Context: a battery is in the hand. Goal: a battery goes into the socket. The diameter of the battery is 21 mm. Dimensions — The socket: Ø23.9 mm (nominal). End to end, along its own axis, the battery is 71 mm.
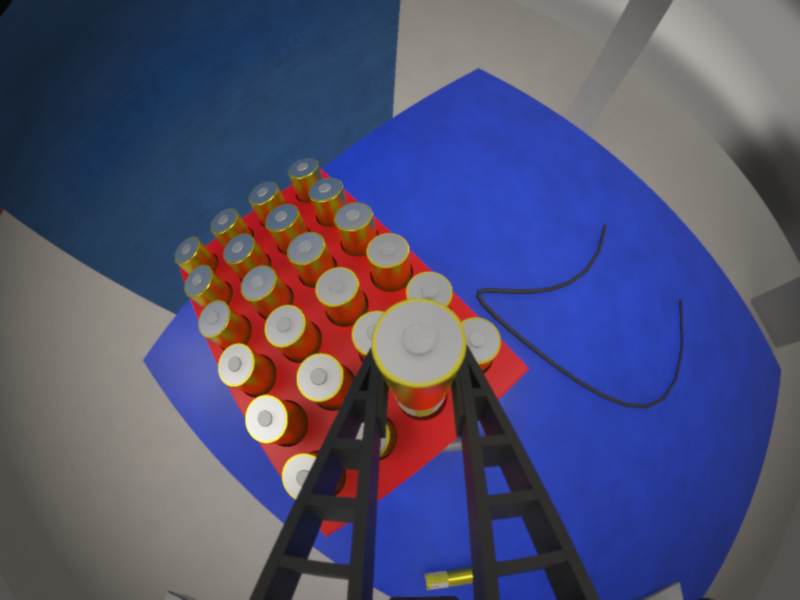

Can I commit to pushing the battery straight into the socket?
Yes. It's lined up and straight, so push it straight in.
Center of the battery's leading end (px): [420, 392]
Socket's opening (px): [422, 395]
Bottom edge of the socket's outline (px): [422, 420]
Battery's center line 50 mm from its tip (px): [419, 363]
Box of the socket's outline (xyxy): [396, 370, 447, 420]
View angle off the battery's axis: 9.3 degrees

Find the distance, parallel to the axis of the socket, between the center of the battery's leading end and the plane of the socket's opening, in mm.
Hard to tell when looking along the axis: roughly 0 to 15 mm. A look from the side would help.
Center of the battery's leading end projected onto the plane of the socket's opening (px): [420, 396]
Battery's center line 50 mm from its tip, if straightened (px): [418, 363]
